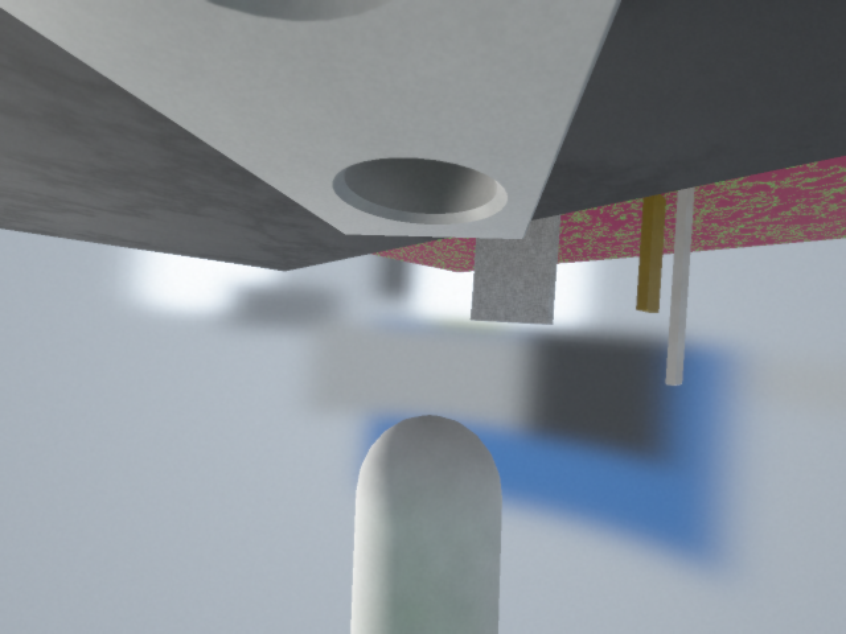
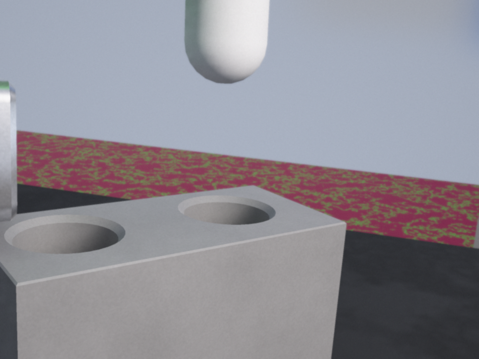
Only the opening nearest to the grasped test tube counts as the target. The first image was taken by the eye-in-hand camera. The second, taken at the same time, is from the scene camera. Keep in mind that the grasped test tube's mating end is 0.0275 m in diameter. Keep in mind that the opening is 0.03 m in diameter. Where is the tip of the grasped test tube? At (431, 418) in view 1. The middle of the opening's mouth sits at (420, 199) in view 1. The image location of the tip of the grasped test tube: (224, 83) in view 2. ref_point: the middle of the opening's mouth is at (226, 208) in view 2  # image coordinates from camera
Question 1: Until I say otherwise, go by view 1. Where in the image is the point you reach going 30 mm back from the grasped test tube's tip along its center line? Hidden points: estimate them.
(425, 576)
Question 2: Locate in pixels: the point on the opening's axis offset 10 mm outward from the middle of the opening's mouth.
(416, 249)
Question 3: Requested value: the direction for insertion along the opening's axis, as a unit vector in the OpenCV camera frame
[0.08, -1.00, 0.02]
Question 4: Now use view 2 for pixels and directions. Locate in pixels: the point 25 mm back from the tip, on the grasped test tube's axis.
(227, 6)
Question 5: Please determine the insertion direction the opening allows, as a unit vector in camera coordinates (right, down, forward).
[-0.07, 0.97, 0.24]
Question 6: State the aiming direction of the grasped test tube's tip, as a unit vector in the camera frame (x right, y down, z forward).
[-0.04, 0.98, 0.21]
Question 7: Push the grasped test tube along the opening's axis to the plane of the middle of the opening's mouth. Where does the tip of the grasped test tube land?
(216, 204)
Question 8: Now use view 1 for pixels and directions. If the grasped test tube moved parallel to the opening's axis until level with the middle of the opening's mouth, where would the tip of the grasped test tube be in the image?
(447, 198)
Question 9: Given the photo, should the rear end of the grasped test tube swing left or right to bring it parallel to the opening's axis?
left
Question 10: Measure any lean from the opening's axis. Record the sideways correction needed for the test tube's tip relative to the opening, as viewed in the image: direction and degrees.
Right, 2.4°
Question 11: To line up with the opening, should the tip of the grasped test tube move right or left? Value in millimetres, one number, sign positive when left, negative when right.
5.5
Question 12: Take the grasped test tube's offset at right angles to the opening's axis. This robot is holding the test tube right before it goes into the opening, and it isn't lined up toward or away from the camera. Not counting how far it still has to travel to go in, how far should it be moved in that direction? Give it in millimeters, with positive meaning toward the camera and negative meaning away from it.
-1.5 mm
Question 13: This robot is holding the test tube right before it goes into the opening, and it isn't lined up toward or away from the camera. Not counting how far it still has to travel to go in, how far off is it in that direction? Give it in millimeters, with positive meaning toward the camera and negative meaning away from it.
+1.5 mm
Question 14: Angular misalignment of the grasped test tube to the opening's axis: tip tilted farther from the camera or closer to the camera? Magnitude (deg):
farther, 0.2 degrees
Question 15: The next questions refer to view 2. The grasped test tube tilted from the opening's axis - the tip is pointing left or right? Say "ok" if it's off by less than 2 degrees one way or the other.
ok
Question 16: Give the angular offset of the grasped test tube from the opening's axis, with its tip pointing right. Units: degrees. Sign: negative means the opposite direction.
1.2
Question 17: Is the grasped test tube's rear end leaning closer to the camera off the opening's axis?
no
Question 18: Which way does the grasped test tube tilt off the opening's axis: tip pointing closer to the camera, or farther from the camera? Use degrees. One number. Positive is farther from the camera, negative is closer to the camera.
-2.1
